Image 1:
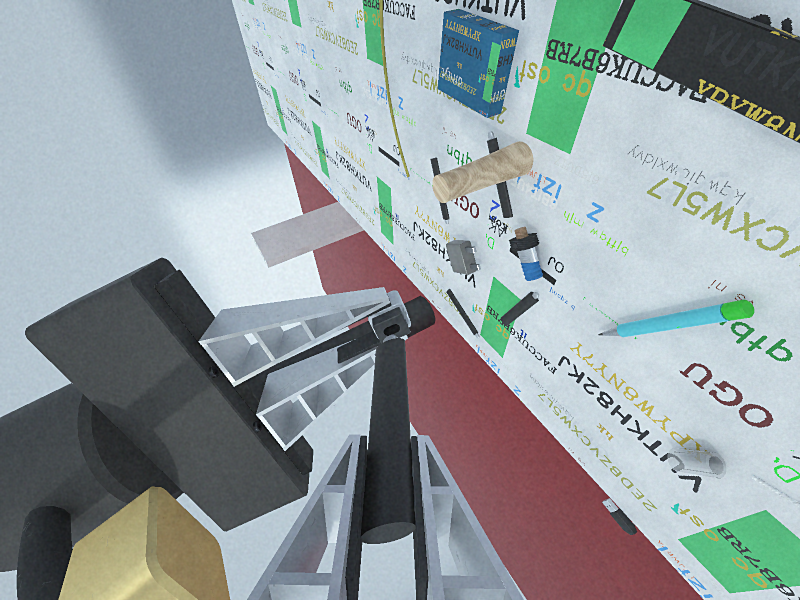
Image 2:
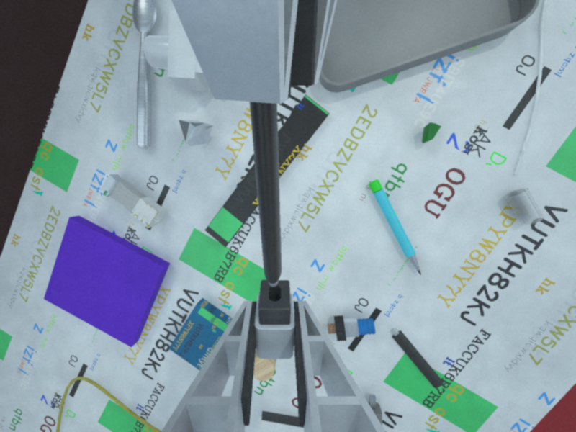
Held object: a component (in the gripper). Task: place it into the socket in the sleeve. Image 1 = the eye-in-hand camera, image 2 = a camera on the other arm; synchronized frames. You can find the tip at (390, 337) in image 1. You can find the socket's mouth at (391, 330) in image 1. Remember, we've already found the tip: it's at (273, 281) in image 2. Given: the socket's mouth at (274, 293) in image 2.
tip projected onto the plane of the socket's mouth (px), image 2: (273, 295)
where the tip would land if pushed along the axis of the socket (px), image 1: (388, 330)

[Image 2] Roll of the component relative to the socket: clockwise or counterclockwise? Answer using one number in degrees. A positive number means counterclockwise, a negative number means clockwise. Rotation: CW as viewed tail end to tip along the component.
1
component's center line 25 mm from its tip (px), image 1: (389, 373)
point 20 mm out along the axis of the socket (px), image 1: (397, 354)
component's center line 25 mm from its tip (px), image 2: (270, 220)
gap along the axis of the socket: 6.3 mm
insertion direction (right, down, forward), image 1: [-0.10, -0.39, 0.92]

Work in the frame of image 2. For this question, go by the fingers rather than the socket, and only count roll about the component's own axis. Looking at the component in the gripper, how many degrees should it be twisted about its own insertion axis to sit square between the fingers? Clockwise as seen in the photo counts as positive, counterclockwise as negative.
25°

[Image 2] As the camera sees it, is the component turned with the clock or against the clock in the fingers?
against
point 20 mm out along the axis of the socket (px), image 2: (274, 245)

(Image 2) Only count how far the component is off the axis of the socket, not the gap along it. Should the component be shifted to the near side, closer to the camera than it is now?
No

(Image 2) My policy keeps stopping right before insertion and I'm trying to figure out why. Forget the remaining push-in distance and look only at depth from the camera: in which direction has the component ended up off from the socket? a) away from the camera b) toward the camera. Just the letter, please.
b

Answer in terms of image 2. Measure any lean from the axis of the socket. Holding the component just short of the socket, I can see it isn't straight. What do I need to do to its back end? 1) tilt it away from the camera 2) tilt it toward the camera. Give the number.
1

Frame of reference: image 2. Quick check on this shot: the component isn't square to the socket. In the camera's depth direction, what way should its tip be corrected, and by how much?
Toward the camera, 7°

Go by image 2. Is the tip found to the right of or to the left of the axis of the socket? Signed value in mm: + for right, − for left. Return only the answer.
-0.4
